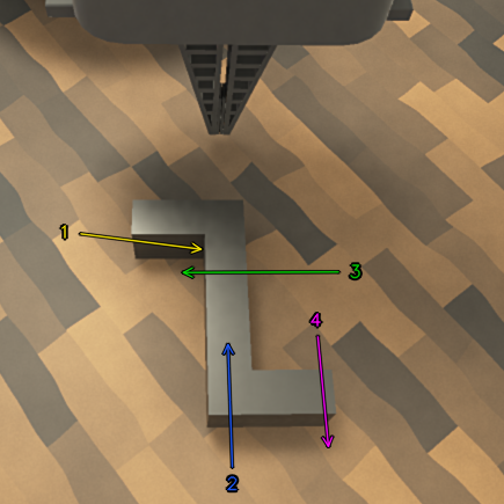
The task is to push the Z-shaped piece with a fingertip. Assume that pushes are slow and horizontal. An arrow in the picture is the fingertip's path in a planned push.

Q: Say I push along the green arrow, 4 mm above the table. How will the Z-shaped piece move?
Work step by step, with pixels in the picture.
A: The push goes from (338, 271) to (183, 272).
In the picture, it goes mostly left.
The center of mass is at (225, 309). Projected to the push's height, it's at (224, 316).
The push's line passes above the center of mass.
Pushing left, above the center of mass, turns it counterclockwise.
Answer: It slides, and turns counterclockwise by about 35° (seen from above).
